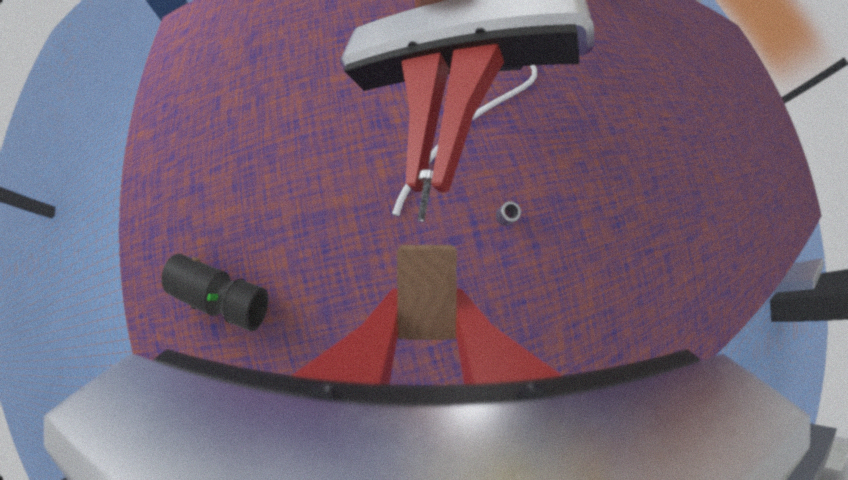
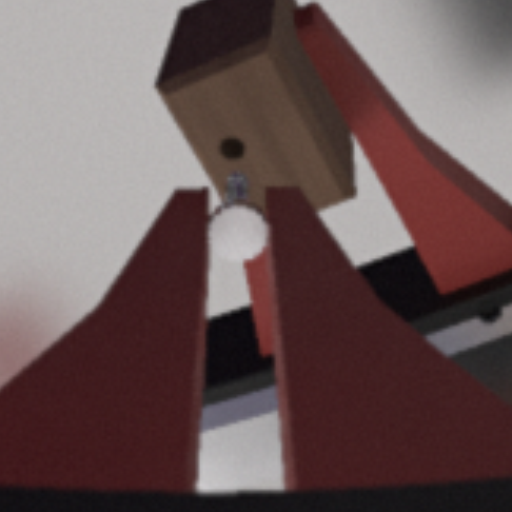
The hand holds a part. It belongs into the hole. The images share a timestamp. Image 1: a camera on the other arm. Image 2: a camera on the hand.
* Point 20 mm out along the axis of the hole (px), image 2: [220, 228]
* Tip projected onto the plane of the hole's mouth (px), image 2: [241, 150]
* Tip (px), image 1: [420, 221]
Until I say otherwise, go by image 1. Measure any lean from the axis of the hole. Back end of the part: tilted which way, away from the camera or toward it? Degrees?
Away from the camera, 10°
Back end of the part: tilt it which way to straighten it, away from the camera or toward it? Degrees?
Toward the camera, 10°
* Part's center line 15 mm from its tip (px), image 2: [237, 222]
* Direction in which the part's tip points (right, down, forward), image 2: [0.01, -0.19, 0.98]
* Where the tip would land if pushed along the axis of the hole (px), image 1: [420, 244]
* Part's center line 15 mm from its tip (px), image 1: [427, 183]
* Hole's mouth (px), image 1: [417, 244]
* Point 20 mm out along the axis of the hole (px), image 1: [417, 190]
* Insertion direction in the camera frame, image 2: [0.09, -0.40, 0.91]
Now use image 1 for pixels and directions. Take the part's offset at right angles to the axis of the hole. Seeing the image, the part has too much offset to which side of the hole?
The right
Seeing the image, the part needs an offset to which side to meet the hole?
The left
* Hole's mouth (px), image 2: [232, 148]
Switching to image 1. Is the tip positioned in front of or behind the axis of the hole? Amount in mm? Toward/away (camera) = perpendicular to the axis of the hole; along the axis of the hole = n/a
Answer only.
In front, 0.8 mm
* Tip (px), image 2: [237, 181]
